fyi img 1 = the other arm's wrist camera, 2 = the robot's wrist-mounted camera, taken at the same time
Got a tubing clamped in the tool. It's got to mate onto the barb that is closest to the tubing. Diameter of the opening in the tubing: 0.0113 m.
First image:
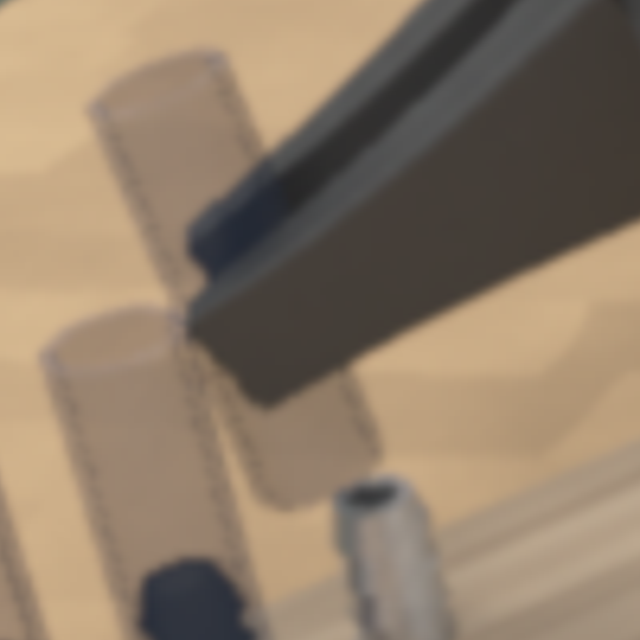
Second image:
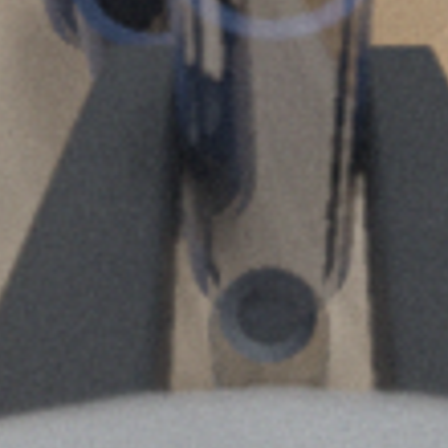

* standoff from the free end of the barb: 3.7 mm
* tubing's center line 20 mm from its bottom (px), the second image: (270, 130)
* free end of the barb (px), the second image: (268, 314)
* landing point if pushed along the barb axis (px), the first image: (328, 504)
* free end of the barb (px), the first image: (372, 495)
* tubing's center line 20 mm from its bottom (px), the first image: (248, 301)
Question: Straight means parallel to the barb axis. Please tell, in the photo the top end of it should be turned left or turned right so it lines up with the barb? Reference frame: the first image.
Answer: right
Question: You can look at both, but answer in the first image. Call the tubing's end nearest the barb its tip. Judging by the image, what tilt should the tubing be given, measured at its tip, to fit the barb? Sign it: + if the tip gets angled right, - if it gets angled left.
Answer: -8°
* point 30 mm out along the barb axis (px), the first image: (306, 226)
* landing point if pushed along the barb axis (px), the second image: (270, 263)
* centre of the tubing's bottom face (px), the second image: (269, 249)
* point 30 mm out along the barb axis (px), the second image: (262, 190)
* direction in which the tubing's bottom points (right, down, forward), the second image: [0.00, 0.61, 0.79]
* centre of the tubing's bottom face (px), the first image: (320, 473)
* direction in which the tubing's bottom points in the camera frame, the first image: [0.32, 0.85, 0.42]
